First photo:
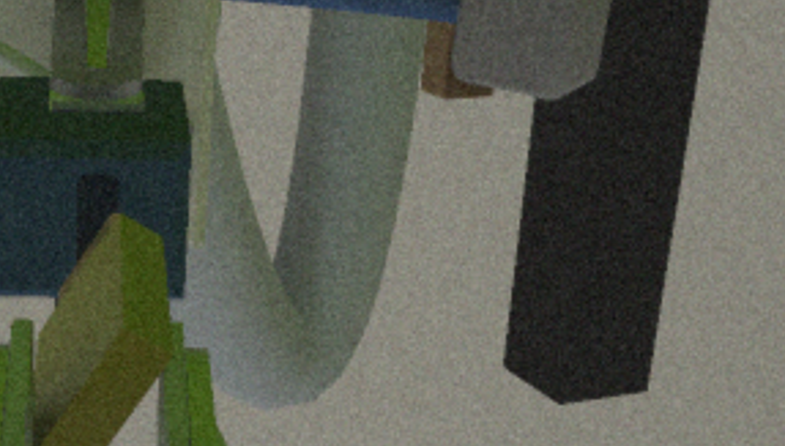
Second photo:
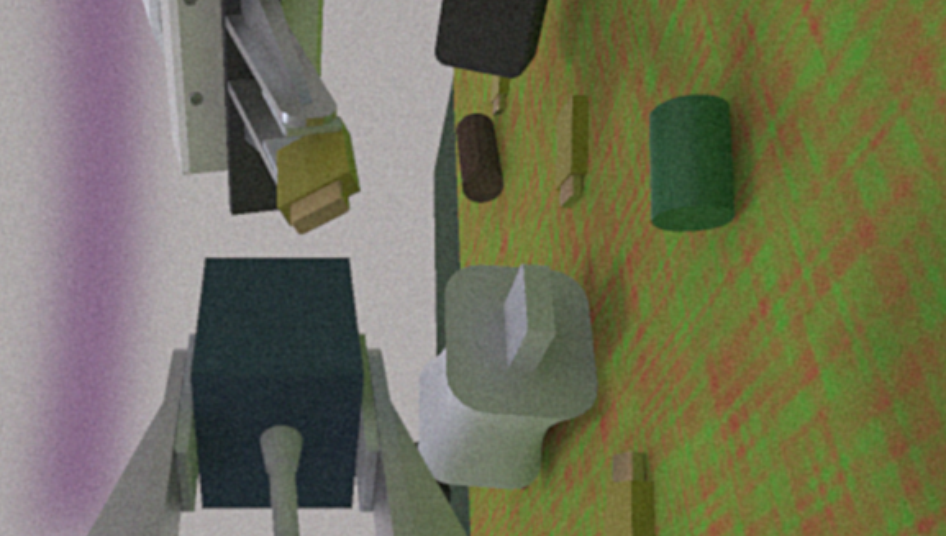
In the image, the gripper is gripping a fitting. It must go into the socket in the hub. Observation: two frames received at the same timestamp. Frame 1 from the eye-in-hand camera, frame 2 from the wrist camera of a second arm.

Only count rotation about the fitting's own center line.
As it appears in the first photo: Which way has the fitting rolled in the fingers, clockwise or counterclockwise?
clockwise
